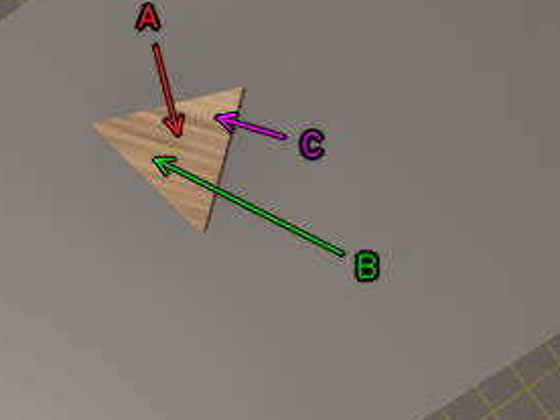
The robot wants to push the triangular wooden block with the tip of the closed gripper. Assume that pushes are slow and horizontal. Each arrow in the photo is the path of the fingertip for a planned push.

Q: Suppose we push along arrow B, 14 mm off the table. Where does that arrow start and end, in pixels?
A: From (341, 253) to (155, 159)

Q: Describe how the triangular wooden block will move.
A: It slides, and turns clockwise by about 60° (seen from above).
